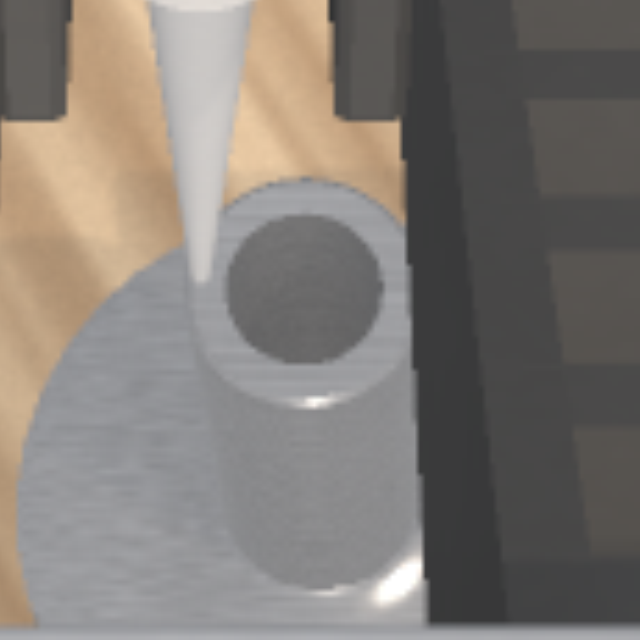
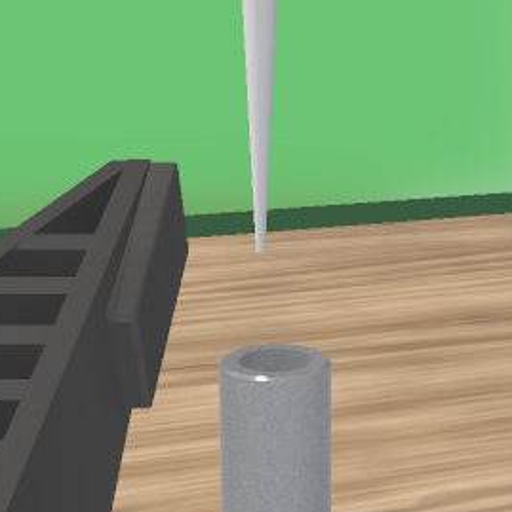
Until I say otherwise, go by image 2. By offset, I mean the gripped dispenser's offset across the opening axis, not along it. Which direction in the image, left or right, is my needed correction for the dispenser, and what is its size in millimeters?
Right, 1.7 mm
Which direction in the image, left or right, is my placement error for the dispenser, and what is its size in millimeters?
Left, 1.7 mm
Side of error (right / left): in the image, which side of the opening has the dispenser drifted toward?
Left
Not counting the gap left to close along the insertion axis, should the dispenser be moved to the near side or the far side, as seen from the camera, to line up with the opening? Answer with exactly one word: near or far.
near
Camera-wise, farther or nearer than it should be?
Farther
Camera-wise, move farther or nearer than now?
Nearer
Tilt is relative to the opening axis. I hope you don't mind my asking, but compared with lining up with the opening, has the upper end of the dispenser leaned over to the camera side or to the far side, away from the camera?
Camera side
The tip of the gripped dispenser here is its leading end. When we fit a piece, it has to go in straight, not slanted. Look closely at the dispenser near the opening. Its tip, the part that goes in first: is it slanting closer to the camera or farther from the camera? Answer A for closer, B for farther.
B
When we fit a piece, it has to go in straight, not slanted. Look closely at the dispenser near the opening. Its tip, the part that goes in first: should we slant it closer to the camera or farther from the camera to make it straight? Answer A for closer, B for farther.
A
